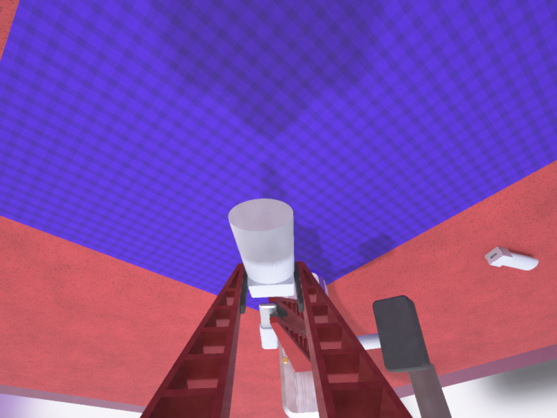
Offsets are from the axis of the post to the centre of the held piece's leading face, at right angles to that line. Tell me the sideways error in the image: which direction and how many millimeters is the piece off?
Right, 3.2 mm
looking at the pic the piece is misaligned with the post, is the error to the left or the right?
to the right
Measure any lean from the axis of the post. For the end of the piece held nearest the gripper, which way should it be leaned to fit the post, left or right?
right
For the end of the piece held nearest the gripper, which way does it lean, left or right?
left
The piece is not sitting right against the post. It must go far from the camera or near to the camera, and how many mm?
Near to the camera, by 1.3 mm.
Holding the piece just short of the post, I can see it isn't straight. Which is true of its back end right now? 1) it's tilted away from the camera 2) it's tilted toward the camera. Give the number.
2
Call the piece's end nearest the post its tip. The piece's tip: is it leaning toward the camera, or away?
away
